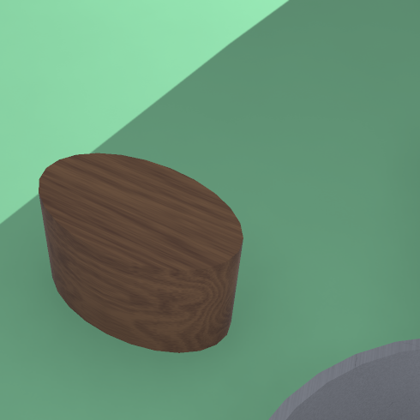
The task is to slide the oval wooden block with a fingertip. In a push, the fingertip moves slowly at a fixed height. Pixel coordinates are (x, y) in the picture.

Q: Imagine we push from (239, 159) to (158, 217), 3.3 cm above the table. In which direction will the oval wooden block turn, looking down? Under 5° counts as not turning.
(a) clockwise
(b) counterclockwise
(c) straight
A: c
